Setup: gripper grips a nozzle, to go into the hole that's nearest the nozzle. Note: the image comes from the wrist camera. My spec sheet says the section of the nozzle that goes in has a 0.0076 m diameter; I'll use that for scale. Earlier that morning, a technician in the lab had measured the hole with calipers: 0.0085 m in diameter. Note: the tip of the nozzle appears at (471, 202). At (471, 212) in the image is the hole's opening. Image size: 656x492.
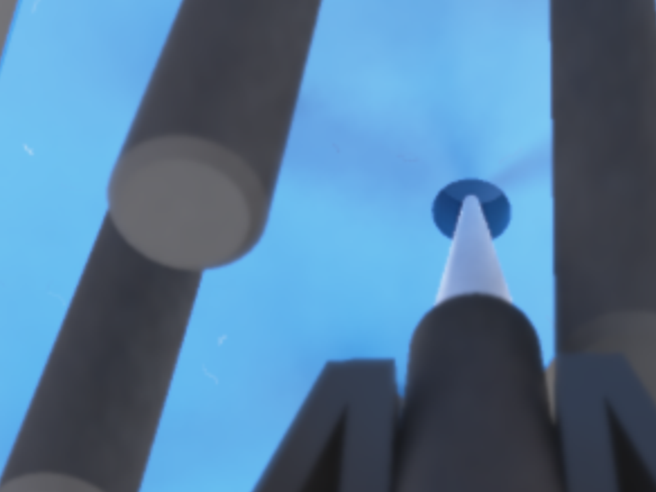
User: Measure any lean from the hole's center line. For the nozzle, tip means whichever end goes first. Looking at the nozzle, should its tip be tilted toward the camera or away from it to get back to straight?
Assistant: toward
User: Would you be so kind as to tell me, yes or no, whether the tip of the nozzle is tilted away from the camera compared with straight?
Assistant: Yes
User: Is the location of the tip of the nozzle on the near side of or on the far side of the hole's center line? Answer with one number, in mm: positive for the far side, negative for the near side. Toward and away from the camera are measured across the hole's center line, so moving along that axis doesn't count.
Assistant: -2.7
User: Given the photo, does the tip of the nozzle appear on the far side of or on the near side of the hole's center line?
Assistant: Near side
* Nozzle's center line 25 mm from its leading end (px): (472, 267)
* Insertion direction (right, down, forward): [0.03, -0.59, 0.81]
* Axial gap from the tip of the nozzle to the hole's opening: 2.1 mm
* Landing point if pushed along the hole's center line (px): (471, 191)
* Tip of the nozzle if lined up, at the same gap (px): (470, 223)
